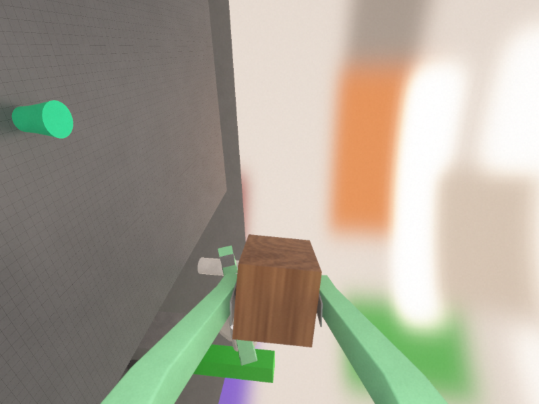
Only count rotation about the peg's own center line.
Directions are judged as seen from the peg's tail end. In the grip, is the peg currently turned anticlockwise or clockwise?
clockwise
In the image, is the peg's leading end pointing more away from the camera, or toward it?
away
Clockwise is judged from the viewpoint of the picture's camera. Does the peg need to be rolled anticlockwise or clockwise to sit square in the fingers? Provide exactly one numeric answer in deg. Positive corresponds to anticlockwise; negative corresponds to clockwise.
5
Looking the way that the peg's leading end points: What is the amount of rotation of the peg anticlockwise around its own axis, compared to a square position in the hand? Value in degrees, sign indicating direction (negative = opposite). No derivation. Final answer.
-5
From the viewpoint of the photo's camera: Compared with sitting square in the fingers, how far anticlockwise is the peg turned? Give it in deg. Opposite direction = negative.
-5
